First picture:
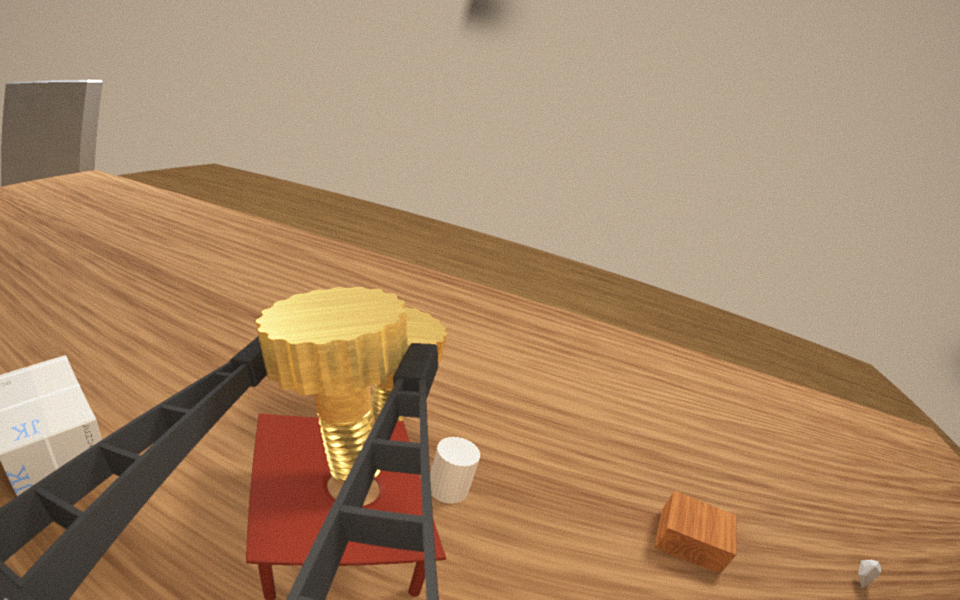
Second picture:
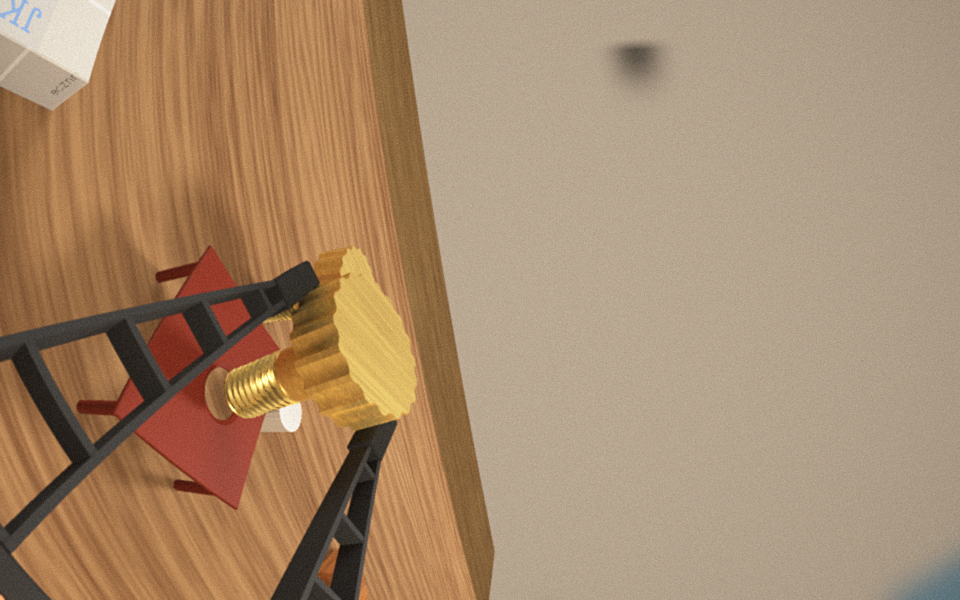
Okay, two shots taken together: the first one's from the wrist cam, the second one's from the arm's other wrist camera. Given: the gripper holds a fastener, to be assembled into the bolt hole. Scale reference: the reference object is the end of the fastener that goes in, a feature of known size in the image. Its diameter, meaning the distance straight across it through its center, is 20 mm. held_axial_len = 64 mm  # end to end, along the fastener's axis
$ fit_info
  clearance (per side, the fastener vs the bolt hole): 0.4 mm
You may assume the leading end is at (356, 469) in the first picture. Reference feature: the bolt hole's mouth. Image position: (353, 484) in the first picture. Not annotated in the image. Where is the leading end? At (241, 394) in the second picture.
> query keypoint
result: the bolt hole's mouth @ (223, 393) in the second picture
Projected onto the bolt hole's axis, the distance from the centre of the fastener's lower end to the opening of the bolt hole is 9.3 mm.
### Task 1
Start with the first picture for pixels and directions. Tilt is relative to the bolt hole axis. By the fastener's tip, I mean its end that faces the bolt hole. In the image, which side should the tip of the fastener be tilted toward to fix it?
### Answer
Left
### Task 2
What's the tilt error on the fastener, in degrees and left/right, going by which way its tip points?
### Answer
14° right
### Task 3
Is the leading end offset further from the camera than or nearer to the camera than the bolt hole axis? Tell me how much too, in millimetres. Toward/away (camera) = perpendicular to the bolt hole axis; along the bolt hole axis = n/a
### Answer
0.3 mm nearer
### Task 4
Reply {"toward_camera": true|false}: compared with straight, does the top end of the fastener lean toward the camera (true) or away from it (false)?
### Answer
{"toward_camera": false}
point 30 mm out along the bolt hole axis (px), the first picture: (360, 427)
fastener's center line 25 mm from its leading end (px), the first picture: (346, 415)
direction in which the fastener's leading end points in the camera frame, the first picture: [0.00, 0.94, 0.34]
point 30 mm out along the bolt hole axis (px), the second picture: (285, 391)
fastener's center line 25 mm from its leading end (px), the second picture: (287, 377)
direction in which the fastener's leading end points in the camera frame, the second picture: [-0.92, 0.34, 0.21]
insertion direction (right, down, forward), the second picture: [-0.98, 0.13, 0.13]
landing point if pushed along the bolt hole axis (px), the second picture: (224, 394)
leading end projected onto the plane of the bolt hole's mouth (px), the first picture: (354, 485)
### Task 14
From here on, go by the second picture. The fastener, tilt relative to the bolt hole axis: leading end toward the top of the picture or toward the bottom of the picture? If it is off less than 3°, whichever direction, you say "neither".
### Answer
down
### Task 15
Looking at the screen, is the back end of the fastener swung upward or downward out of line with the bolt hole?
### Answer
upward
